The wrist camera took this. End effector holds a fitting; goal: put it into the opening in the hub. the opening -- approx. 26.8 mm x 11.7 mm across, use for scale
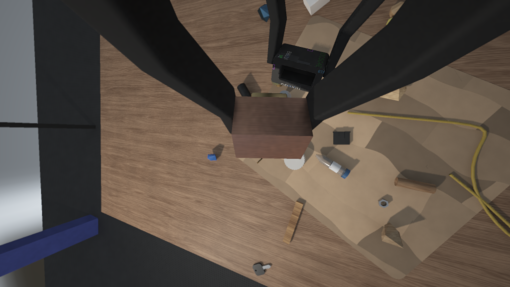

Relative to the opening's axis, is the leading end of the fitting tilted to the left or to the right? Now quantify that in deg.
Left, 21 degrees
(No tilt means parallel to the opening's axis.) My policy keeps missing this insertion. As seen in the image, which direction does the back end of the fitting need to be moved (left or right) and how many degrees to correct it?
Left, 21 degrees
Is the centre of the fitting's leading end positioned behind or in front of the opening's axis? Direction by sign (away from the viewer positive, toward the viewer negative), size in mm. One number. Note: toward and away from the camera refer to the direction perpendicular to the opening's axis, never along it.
9.4
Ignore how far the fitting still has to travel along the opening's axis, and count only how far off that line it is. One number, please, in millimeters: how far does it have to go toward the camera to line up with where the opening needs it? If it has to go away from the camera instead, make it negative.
+9.4 mm
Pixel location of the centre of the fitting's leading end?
[268, 98]
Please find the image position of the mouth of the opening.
[296, 76]
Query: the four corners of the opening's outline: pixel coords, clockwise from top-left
[281, 65], [315, 74], [311, 87], [279, 78]
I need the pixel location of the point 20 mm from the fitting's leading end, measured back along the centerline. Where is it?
[269, 119]
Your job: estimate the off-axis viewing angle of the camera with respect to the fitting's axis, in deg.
44 degrees
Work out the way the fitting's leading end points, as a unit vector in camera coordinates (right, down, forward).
[0.01, -0.86, 0.51]
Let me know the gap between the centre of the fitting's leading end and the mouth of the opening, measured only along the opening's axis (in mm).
25.1 mm
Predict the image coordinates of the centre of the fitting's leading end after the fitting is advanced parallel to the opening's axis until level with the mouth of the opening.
[278, 79]
